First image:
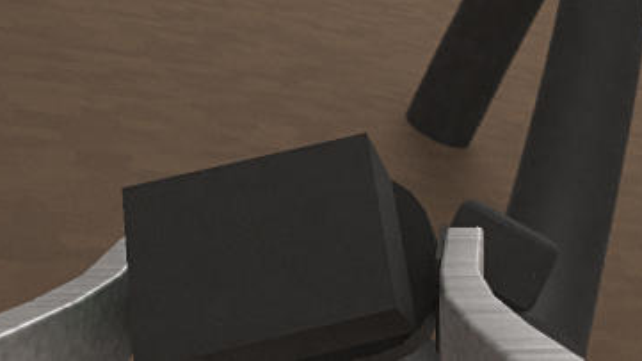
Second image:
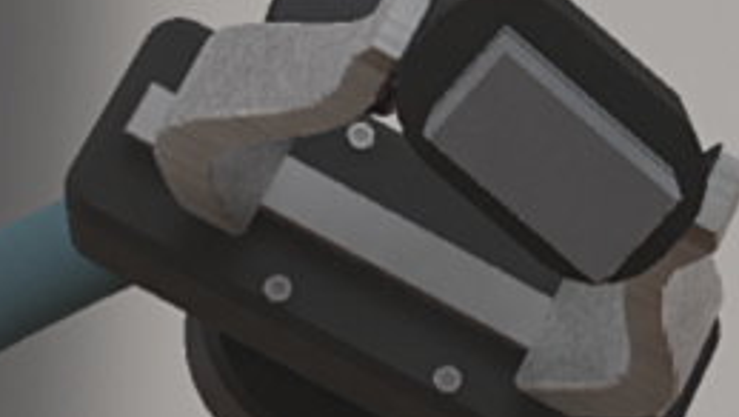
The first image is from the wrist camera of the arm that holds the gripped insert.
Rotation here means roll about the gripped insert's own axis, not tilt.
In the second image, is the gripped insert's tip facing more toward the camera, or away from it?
toward
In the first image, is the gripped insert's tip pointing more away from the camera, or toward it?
away
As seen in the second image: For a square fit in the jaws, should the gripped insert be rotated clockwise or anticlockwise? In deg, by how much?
12 deg anticlockwise
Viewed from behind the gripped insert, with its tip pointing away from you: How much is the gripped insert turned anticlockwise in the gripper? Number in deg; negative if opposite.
12
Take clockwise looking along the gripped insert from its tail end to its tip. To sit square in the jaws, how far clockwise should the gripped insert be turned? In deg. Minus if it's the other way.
12
